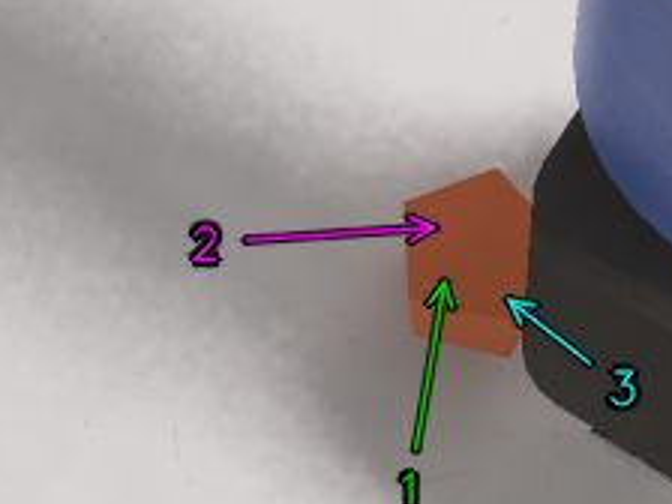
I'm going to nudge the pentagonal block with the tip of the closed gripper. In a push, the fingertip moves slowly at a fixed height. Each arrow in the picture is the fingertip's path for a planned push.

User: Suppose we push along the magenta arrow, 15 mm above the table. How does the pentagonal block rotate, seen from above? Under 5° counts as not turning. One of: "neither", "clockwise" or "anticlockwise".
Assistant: clockwise
